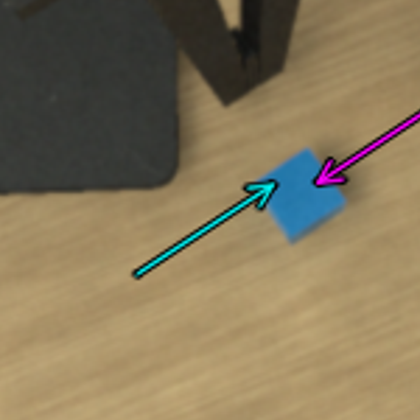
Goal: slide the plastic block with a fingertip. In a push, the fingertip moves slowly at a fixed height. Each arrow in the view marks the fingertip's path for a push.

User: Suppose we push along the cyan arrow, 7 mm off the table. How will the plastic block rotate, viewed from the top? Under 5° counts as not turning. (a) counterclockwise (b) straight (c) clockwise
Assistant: c
